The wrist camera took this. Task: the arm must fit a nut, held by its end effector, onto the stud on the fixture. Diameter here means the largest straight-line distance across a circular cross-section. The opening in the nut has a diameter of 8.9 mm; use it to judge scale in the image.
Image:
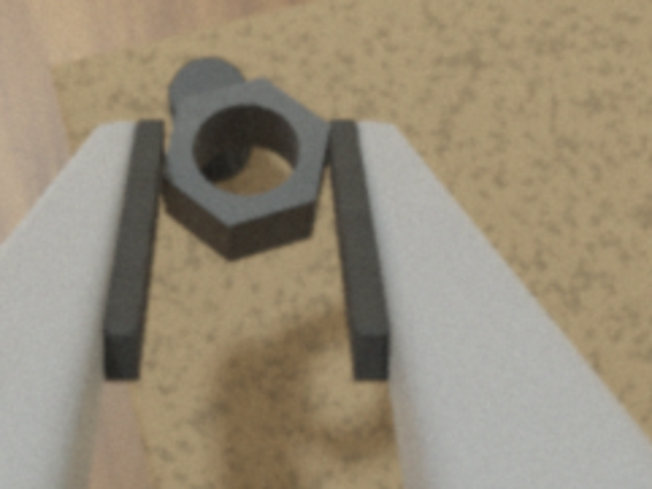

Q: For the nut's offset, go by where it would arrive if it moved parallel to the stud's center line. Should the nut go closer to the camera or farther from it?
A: Farther
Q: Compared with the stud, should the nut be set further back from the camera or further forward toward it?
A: Further back
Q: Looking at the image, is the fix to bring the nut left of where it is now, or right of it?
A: The fix is to bring it left.
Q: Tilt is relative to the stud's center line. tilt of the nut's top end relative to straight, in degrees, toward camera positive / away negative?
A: -11°
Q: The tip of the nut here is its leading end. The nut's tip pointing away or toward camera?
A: toward
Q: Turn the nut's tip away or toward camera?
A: away
